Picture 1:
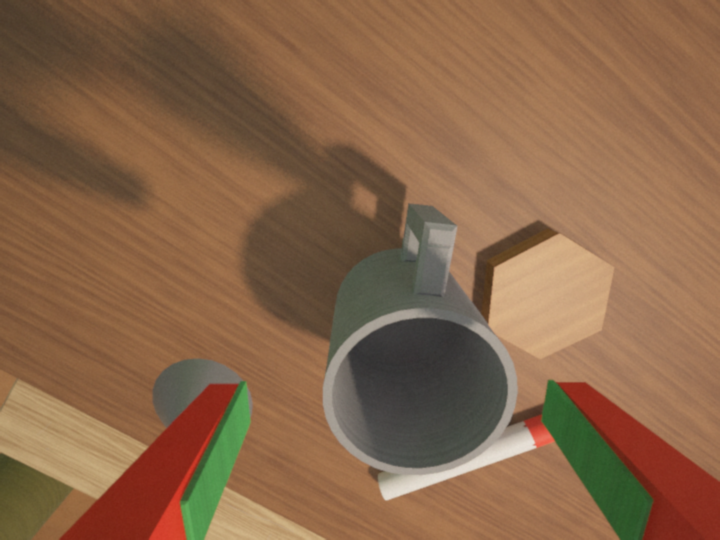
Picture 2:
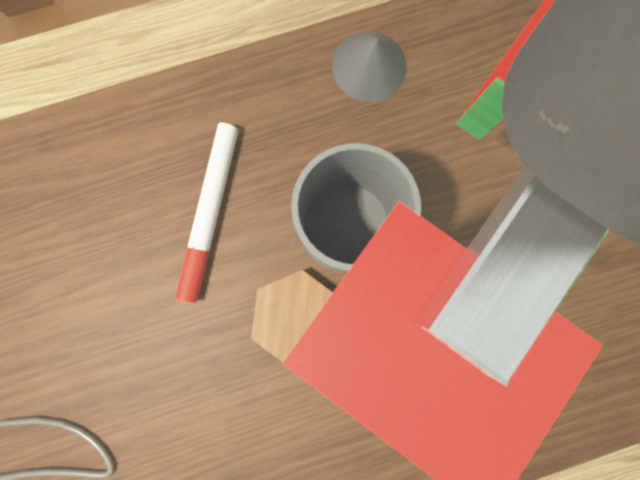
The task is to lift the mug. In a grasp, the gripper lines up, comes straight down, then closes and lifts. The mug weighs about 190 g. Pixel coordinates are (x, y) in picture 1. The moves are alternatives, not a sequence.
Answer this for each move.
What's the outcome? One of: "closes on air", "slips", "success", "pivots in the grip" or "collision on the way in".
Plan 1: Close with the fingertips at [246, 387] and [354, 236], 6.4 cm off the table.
closes on air
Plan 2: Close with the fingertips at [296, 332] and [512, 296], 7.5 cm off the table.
slips
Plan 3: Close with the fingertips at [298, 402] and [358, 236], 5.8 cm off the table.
slips
